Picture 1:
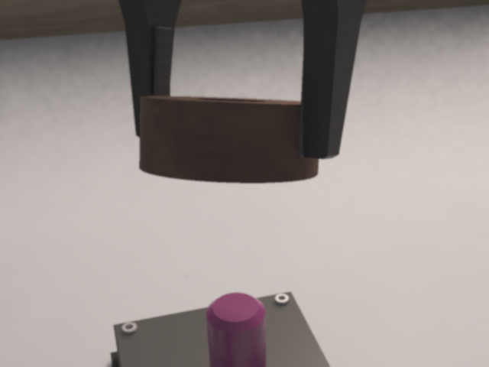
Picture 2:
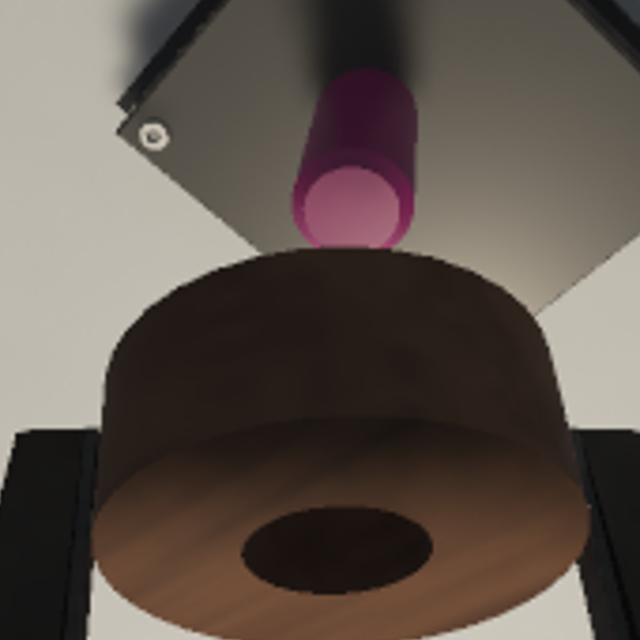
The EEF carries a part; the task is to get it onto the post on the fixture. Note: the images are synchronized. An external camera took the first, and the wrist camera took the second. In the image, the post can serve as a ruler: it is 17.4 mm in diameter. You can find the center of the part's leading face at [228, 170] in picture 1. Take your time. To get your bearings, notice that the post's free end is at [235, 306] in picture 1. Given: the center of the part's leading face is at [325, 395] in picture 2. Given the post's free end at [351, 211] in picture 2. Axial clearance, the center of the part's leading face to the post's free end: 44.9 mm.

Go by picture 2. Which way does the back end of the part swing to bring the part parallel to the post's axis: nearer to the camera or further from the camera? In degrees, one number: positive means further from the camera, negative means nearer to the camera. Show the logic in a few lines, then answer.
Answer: Leading end at [325, 395]
10 mm back along its center line: [331, 478]
If it were straight, that would be at [316, 455]
The difference has a component of 24.7 px further from the camera
At about 7.9 px/mm, that's 24.7 / 7.9 = 3.1 mm
Its back end leans asin(3.1 / 10) = 18° that way, so its leading end points nearer to the camera
Answer: -18

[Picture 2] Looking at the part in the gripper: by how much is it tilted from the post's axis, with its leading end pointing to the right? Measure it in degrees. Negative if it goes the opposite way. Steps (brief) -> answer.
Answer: Leading end at [325, 395]
10 mm back along its center line: [331, 478]
If it were straight, that would be at [316, 455]
The difference has a component of 18.2 px to the right
At about 10.23 px/mm, that's 18.2 / 10.23 = 1.8 mm
Its back end leans asin(1.8 / 10) = 10° that way, so its leading end points to the left
Answer: -10

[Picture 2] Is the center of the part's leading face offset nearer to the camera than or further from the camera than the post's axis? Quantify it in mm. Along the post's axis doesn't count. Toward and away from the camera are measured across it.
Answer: Nearer, 0.1 mm
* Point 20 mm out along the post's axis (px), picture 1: [233, 249]
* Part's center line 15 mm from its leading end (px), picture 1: [230, 112]
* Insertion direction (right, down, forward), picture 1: [0.03, 0.87, 0.49]
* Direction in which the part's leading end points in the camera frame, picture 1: [-0.04, 0.99, 0.14]
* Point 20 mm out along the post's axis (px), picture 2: [340, 281]
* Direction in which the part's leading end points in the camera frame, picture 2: [0.00, -0.78, 0.62]
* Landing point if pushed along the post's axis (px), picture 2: [352, 211]
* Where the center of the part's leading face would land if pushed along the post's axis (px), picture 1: [234, 306]
